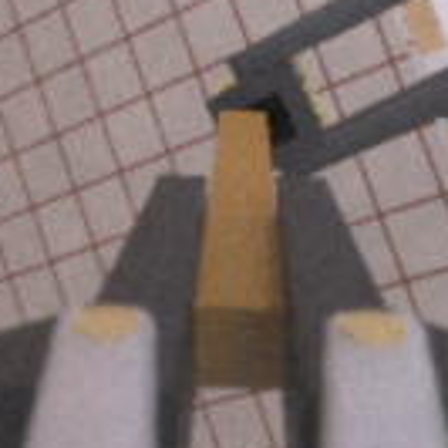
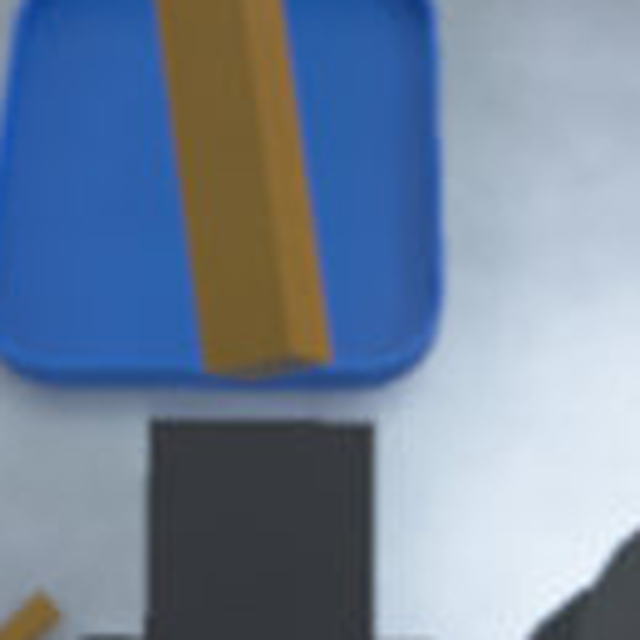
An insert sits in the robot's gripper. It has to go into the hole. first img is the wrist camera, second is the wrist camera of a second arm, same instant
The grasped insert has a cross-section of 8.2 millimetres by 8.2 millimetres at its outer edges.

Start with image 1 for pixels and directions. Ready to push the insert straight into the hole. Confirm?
Not yet. Tilt the insert's rear end 3° left and 8° up in the image, pivoting on its tip. Turn it 27° counterclockwise, as seen from its rear end. Shift the insert 4.0 mm right and 1.3 mm up in the image. Then push it straight in.

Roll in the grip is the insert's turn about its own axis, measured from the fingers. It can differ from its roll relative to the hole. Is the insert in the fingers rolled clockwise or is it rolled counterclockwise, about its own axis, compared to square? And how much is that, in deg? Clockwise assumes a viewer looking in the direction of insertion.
0°
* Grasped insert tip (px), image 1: (242, 134)
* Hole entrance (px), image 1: (265, 124)
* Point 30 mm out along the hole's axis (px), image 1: (259, 141)
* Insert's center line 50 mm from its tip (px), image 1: (241, 226)
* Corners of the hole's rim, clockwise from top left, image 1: (232, 112), (277, 90), (299, 135), (254, 157)
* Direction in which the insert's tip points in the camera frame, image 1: [0.03, -0.19, 0.98]
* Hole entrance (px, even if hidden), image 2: (261, 432)
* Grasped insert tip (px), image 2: (269, 368)
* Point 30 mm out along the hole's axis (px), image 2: (266, 72)
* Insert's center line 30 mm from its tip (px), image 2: (222, 28)
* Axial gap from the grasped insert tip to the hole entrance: 5.9 mm
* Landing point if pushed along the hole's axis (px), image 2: (268, 438)
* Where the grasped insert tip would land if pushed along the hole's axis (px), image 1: (244, 130)

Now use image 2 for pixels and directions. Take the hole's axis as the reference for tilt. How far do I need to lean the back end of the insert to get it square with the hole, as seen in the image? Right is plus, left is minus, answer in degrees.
8°

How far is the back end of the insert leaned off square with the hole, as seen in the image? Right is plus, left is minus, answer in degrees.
-8°

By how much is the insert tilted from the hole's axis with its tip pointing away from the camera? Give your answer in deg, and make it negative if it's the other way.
-1
